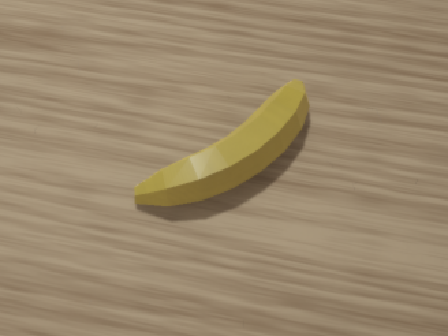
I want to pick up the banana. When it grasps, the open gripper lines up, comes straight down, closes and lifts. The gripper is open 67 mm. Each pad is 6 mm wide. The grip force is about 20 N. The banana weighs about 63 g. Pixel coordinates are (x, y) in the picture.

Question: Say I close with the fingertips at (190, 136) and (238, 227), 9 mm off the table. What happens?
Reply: It's held firmly, and lifts cleanly.
